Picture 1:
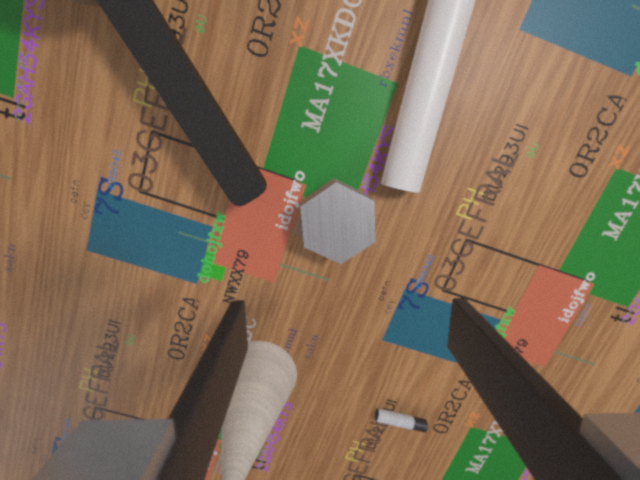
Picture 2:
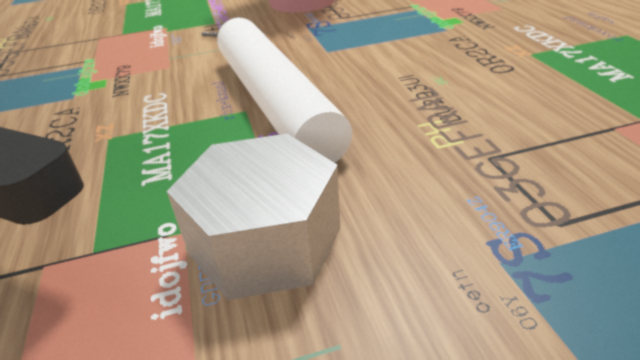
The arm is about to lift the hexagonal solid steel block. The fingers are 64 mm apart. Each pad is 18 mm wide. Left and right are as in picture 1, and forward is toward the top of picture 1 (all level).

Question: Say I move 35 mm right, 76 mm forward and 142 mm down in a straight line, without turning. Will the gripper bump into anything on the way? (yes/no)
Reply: yes
